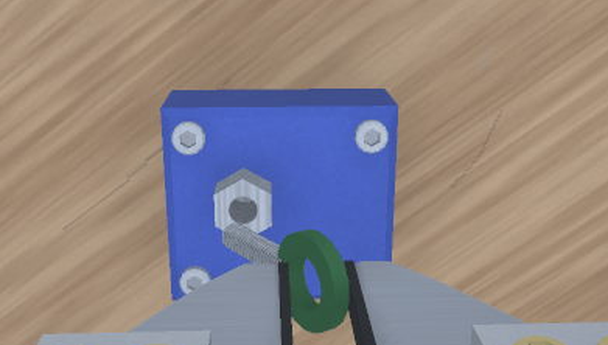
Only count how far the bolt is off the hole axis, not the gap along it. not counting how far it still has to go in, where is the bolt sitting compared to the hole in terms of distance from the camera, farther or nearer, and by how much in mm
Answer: farther, 2 mm
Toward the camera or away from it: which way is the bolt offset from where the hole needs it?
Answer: Away
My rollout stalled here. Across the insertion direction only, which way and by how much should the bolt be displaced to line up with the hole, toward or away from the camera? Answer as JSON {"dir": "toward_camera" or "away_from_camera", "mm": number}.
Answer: {"dir": "toward_camera", "mm": 2}
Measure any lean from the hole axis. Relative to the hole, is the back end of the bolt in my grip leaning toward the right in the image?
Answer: Yes
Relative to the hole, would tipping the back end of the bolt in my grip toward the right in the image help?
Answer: No
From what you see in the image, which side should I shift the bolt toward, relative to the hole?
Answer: The right
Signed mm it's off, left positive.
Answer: 1 mm
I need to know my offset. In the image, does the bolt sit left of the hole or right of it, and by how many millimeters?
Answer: Left of it, 1 mm
